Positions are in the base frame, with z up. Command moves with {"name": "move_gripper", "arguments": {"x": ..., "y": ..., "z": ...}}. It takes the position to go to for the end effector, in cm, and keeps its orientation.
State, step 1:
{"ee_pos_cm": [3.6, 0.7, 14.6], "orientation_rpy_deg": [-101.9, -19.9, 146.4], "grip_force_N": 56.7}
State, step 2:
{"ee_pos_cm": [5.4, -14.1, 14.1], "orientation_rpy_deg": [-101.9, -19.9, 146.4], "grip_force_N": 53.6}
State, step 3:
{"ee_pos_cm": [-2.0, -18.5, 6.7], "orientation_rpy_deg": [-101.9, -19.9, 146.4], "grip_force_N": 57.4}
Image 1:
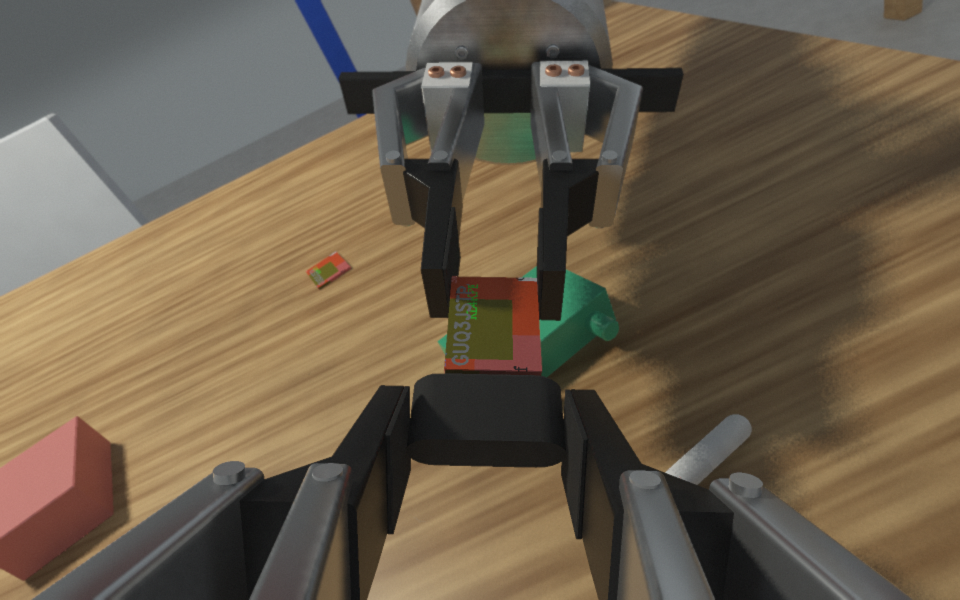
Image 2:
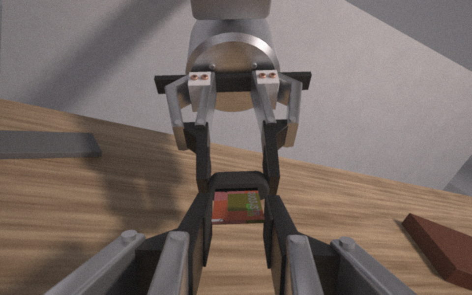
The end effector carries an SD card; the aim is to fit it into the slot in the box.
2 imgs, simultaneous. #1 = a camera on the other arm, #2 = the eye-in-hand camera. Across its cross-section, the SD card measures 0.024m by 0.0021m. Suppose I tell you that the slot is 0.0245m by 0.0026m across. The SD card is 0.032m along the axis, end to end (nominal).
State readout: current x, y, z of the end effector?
[-2.0, -18.5, 6.7]

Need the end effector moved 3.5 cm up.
{"name": "move_gripper", "arguments": {"x": -2.0, "y": -18.5, "z": 10.2}}
